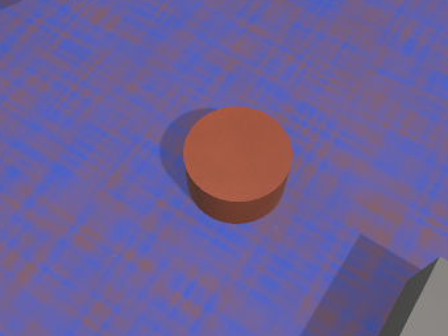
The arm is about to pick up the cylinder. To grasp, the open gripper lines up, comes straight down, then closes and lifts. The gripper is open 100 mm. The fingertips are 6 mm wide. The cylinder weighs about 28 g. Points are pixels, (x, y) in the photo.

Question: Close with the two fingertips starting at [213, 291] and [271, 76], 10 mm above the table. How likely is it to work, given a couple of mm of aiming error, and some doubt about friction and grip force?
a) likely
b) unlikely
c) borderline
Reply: a
